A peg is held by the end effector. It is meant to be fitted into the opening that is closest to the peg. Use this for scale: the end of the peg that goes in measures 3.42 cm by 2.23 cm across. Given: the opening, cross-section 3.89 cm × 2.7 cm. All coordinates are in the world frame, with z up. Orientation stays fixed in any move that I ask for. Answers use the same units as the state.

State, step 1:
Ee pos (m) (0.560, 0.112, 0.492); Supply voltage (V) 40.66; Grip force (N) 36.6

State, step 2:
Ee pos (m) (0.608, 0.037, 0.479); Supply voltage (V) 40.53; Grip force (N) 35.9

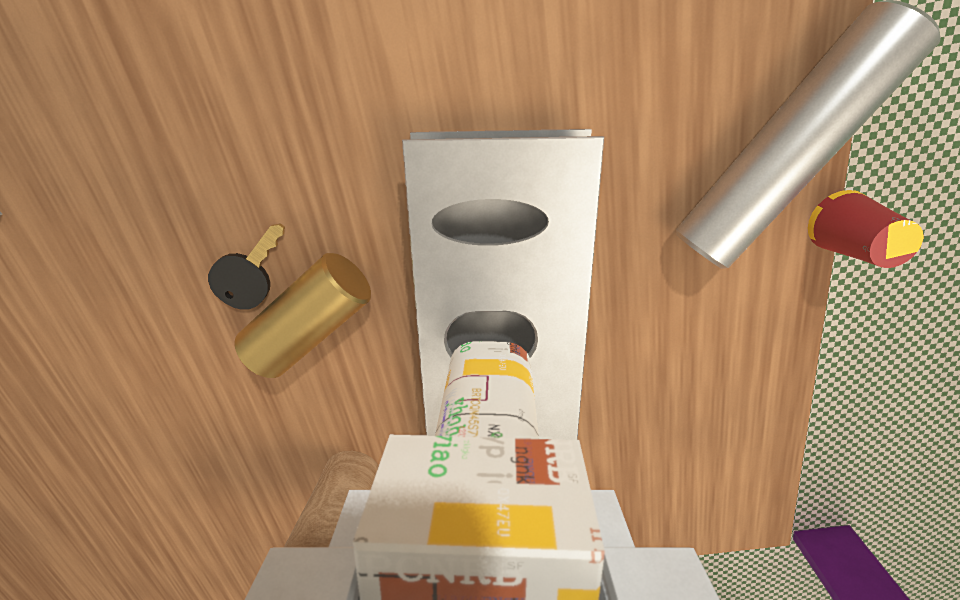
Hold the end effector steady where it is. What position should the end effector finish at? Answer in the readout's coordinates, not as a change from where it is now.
(0.608, 0.037, 0.479)
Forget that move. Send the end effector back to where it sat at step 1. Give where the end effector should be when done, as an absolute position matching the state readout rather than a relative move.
(0.560, 0.112, 0.492)
